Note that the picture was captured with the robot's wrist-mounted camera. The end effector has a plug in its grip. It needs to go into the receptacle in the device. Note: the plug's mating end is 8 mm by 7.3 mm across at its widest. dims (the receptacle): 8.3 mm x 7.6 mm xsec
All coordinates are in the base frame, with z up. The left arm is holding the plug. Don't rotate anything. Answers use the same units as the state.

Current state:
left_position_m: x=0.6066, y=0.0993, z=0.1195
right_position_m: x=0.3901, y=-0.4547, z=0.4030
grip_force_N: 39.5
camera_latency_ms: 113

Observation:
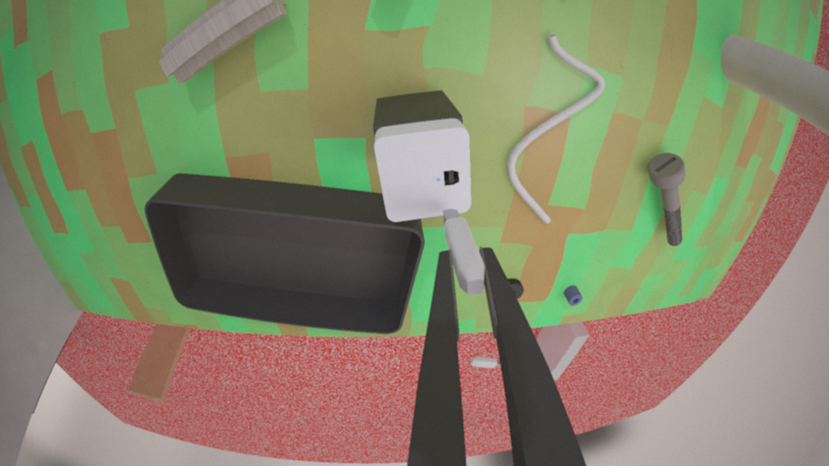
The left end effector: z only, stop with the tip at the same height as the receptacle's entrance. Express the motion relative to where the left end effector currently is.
x=0.0000, y=0.0000, z=-0.0073

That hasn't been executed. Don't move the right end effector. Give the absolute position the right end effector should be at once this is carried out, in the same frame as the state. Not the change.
x=0.3901, y=-0.4547, z=0.4030

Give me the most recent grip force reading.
39.5 N
